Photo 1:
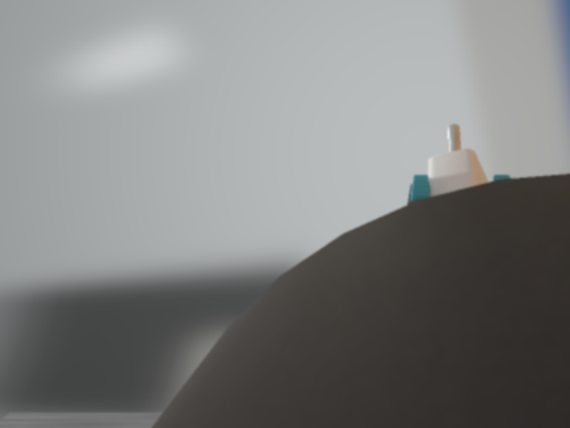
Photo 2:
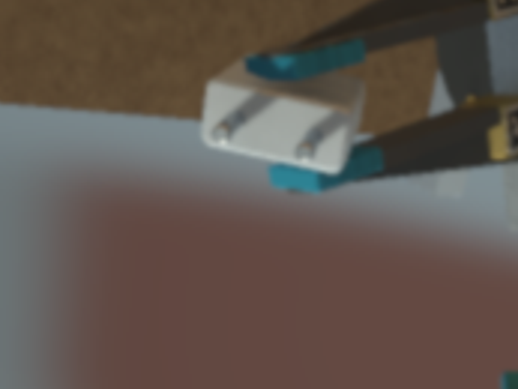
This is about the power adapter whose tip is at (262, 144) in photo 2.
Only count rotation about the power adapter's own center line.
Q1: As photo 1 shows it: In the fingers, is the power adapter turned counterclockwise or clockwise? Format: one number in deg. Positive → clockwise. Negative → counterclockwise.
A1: -20

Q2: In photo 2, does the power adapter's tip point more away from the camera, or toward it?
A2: Toward

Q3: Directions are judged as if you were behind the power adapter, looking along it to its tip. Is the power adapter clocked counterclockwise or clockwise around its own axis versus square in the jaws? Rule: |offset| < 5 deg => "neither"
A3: Counterclockwise

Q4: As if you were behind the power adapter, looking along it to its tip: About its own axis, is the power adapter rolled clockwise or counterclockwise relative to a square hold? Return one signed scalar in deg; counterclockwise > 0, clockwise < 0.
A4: 20

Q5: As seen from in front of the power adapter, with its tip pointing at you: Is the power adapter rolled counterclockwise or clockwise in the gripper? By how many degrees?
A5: Clockwise, 20 deg
